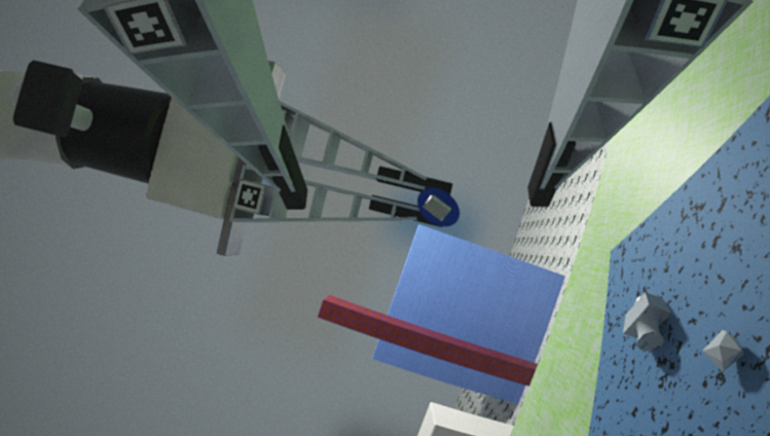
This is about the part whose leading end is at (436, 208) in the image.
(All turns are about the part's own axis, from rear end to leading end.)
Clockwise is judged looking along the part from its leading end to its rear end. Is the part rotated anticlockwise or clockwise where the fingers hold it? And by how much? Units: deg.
clockwise, 23°
